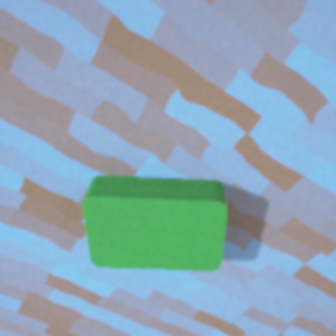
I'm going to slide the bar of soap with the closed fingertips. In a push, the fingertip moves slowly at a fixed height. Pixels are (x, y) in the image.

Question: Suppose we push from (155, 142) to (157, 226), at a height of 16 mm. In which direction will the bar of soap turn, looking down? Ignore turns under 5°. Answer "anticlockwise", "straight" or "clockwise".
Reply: straight
